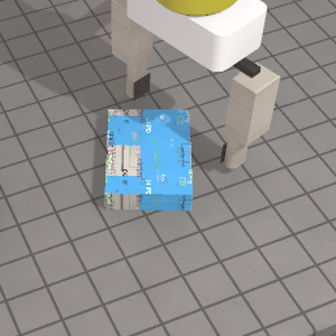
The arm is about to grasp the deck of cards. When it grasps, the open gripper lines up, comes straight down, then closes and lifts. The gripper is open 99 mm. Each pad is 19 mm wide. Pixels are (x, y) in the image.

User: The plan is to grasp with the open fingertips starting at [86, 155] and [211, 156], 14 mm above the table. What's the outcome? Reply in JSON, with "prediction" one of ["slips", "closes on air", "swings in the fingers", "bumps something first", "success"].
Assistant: {"prediction": "success"}
